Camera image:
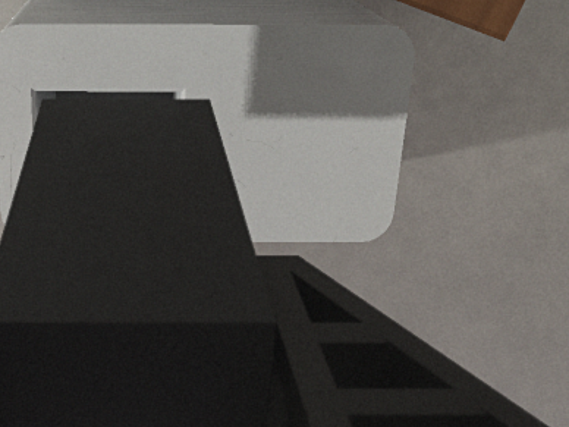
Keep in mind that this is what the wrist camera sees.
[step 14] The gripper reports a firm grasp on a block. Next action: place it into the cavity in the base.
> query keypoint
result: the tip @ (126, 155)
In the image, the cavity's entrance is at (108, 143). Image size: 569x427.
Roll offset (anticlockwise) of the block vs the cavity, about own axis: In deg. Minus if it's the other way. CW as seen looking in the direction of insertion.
0.0
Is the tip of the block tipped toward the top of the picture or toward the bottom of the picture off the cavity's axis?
up
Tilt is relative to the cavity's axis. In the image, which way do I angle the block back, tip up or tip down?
Tip down
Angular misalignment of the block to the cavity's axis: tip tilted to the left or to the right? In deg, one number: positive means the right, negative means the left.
-0.8
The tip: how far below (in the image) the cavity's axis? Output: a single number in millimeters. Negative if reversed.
-5
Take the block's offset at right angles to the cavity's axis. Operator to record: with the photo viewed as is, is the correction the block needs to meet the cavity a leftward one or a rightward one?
Leftward
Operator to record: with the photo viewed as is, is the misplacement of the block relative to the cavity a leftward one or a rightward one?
Rightward
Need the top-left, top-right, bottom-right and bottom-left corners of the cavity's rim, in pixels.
(35, 92), (181, 92), (178, 192), (39, 191)
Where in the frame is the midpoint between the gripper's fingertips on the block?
(126, 292)
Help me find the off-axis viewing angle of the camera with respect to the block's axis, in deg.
17.9°
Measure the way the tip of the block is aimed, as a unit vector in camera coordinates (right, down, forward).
[0.00, -0.49, 0.87]
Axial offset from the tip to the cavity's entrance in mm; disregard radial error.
Hard to tell when looking along the axis: probably 22 to 41 mm. A look from the side would settle it.
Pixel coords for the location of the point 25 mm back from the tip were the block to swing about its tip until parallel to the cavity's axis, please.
(123, 207)
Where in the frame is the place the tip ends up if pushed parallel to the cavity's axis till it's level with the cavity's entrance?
(128, 114)
